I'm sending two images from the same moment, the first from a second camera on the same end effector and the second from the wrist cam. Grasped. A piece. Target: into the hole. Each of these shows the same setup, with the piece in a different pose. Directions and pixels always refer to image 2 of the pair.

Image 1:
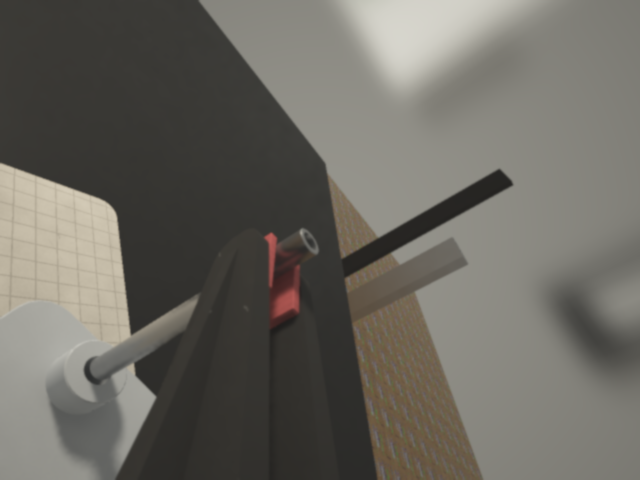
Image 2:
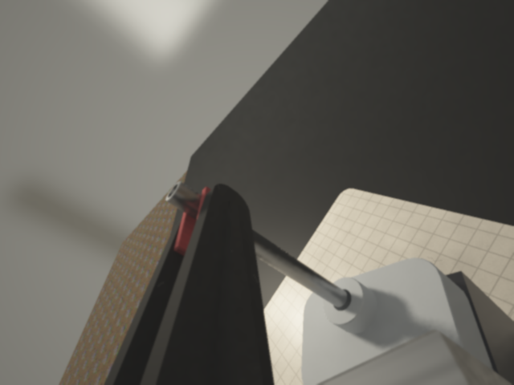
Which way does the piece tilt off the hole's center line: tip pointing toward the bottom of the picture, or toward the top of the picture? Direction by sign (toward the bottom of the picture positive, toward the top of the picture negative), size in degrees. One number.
0
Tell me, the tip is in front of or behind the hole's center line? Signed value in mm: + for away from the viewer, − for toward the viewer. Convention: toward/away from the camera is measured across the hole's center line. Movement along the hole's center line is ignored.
0.0
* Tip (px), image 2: (339, 298)

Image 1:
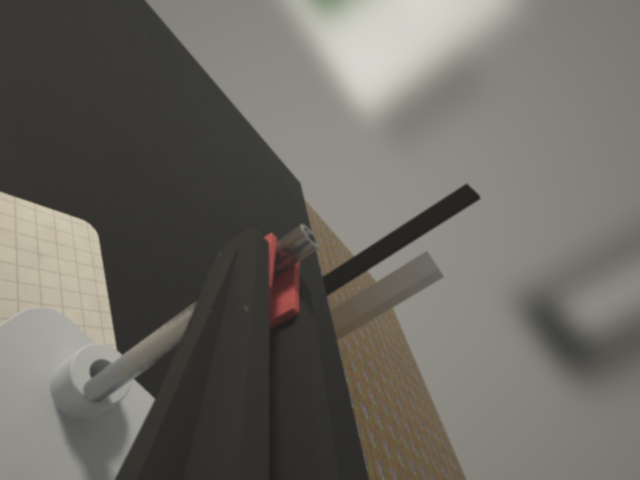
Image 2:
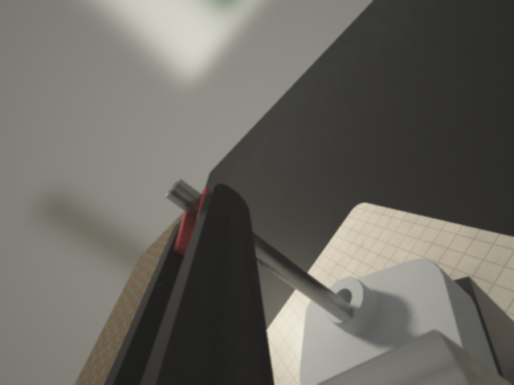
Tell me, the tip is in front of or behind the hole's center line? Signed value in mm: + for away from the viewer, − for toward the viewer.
-5.6
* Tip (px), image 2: (345, 312)

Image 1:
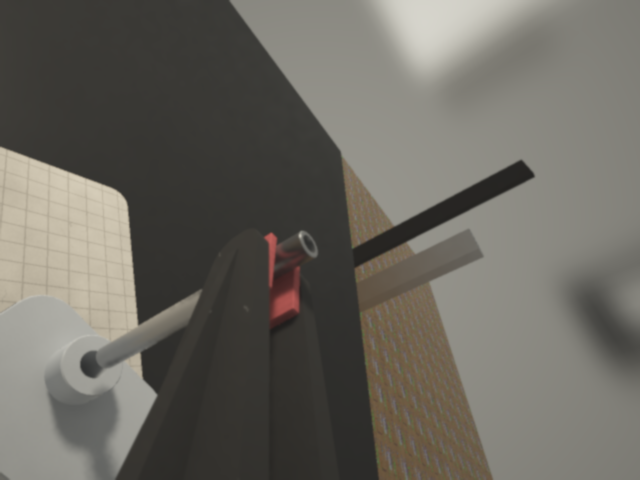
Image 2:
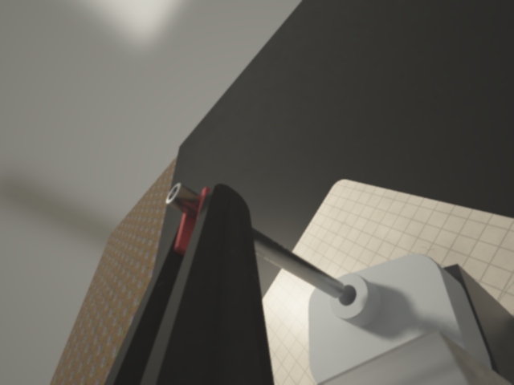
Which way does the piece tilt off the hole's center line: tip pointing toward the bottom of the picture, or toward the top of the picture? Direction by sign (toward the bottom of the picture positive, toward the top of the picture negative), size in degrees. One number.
0
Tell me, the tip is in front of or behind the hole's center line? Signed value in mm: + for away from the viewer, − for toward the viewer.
-0.2
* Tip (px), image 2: (337, 289)

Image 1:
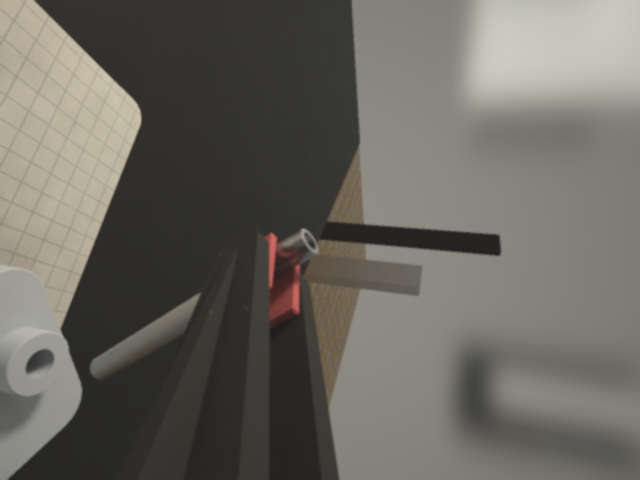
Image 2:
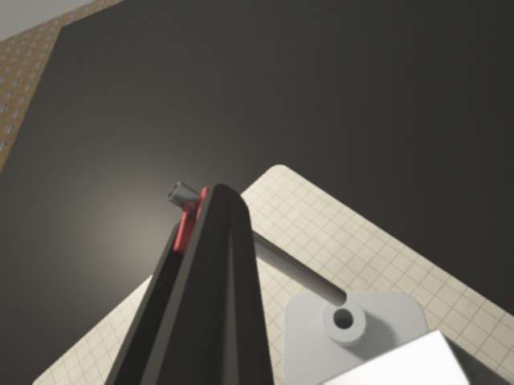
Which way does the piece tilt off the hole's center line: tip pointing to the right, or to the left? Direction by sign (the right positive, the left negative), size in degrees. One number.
32
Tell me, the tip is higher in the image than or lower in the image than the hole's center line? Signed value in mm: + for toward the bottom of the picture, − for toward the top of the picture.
-3.5
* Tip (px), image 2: (339, 298)
